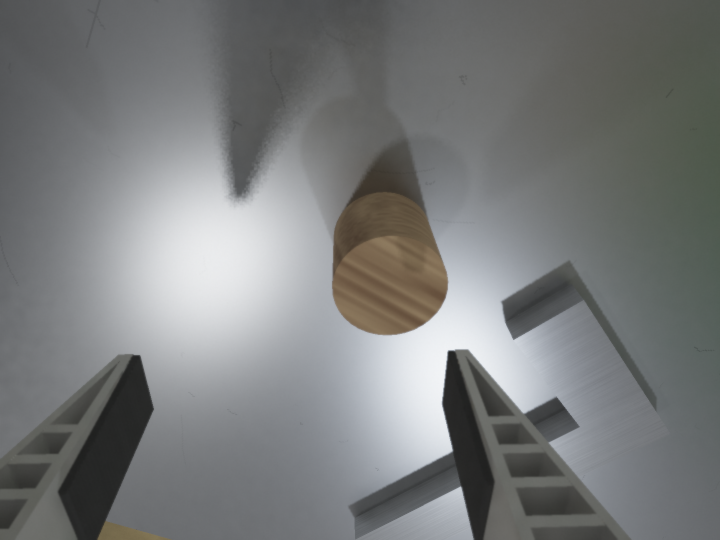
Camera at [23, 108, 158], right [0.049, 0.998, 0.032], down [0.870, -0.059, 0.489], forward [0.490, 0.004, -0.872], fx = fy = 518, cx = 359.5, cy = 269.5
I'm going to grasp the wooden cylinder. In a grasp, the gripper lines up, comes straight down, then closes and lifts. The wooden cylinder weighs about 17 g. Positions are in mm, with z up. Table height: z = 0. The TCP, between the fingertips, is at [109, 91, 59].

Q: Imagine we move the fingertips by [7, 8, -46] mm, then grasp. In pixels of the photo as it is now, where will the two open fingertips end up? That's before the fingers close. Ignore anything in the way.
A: [222, 301] and [442, 298]

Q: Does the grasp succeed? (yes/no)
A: no
